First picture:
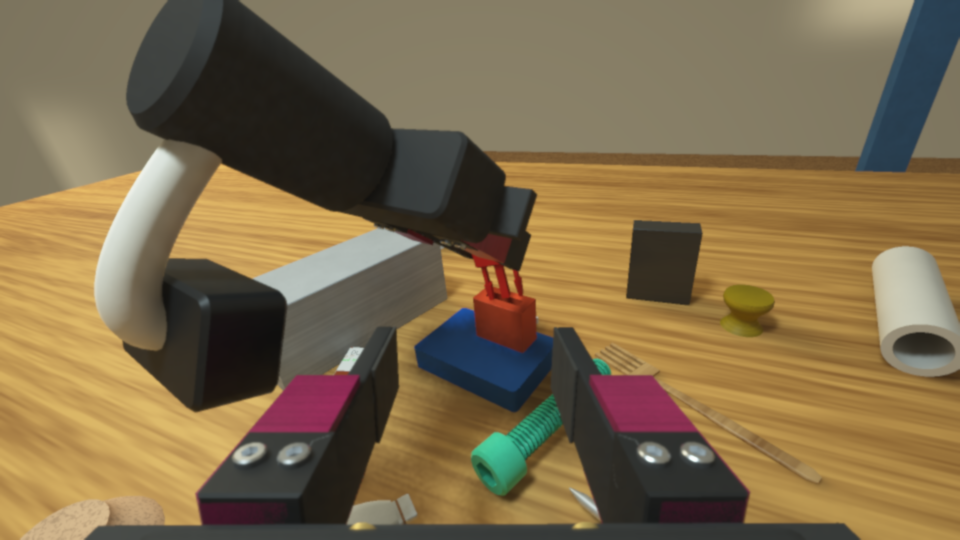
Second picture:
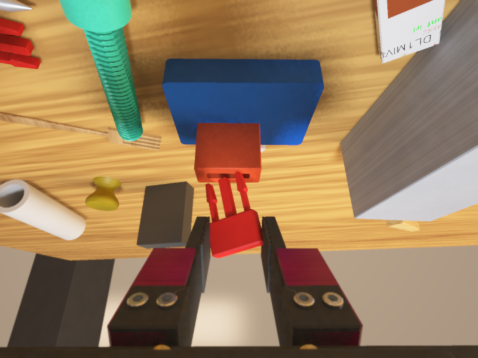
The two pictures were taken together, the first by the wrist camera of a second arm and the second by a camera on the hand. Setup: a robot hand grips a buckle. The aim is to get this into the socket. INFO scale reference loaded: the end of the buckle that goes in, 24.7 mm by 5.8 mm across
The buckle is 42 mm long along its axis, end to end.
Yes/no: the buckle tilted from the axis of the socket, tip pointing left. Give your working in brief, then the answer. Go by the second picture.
Tip at (223, 179)
30 mm back along its center line: (234, 228)
If it were straight, that would be at (222, 229)
The difference has a component of 11.5 px right
At about 1.85 px/mm, that's 11.5 / 1.85 = 6.2 mm
Its rear end leans asin(6.2 / 30) = 12° that way, so its tip points left
So: Yes
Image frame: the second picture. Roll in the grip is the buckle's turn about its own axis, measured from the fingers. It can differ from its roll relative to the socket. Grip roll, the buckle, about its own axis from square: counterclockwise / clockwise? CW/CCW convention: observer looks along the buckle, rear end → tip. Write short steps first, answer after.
Across its tip, its midline runs from (207, 185) to (240, 172)
Square in the fingers, that would run from (205, 183) to (242, 176)
So it's rolled about 24° counterclockwise
So: Counterclockwise
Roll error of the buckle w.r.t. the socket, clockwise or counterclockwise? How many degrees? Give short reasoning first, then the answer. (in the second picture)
Across its tip, its midline runs from (207, 185) to (240, 172)
Matched to the socket, that would run from (205, 183) to (242, 176)
So it's rolled about 24° counterclockwise
So: 24° counterclockwise
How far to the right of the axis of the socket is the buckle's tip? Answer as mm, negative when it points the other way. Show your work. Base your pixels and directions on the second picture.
Tip at (223, 179), socket at (228, 176)
Gap along the axis ≈ 2.5 mm
Pushed straight in, it lands at (223, 175)
Its miss has a component of 4.4 px left
Scale that way ≈ 1.69 px/mm
Offset = 4.4 / 1.69 = 2.6 mm
So: -2.6
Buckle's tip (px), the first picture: (506, 296)
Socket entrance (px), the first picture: (503, 298)
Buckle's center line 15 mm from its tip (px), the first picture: (501, 275)
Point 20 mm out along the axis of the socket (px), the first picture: (502, 271)
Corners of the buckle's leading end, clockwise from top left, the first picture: (491, 296), (523, 292), (522, 296), (489, 300)
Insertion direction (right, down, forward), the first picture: [0.08, 0.88, 0.47]
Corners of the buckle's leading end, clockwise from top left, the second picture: (204, 184), (238, 171), (242, 174), (209, 187)
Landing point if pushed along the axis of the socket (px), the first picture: (506, 299)
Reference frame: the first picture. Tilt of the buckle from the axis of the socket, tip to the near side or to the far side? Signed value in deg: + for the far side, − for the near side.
-7
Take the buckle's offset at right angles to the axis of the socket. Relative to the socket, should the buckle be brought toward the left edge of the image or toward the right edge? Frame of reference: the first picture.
It should be brought toward the left edge.
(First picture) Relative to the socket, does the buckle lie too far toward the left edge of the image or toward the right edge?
It lies too far toward the right edge.
